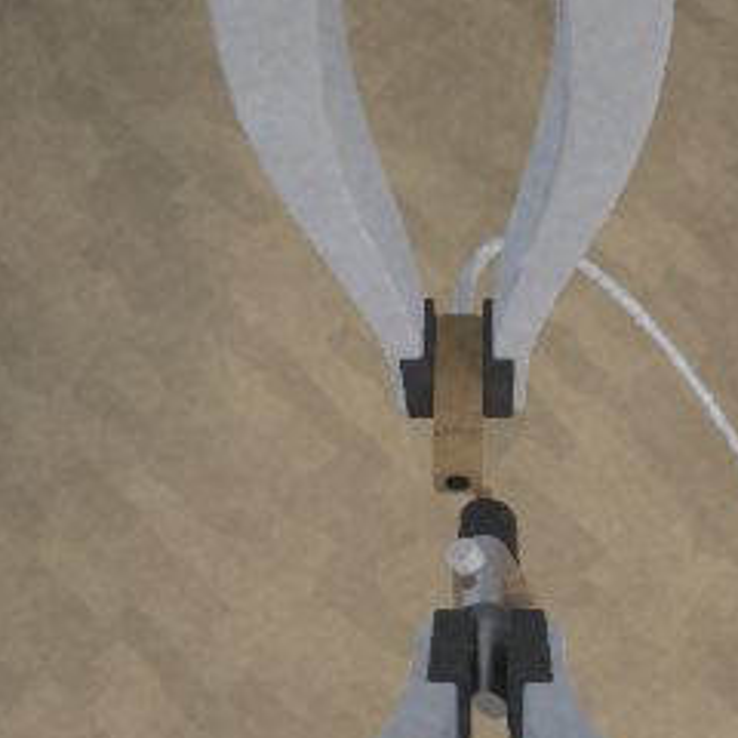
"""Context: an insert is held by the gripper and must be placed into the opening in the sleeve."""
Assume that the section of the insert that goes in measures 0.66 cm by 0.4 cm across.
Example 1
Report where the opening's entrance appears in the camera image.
(457, 483)
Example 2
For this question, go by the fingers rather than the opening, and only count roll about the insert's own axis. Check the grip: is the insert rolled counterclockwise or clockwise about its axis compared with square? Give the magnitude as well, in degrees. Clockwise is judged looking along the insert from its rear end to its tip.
Can't tell exactly from this view: probably between 5° counterclockwise and 48° counterclockwise. I'd look again from closer, or from another side.
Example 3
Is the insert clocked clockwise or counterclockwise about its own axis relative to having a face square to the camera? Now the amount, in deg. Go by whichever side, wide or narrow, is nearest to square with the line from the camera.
Hard to tell from this view: somewhere between 15° counterclockwise and 58° counterclockwise. A closer look or another angle would help.
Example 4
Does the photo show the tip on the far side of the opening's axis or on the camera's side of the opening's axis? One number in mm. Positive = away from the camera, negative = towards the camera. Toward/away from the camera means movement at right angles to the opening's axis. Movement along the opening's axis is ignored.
1.7
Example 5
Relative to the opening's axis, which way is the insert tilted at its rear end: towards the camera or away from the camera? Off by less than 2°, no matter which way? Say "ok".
Towards
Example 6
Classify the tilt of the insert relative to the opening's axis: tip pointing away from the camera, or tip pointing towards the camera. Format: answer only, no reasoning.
Away
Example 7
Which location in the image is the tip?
(488, 499)
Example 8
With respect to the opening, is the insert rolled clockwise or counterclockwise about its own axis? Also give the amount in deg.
Unclear from this view: probably between 9° clockwise and 34° counterclockwise. I'd look again from closer, or from another side.
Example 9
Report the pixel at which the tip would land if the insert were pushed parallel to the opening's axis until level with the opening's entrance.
(488, 486)
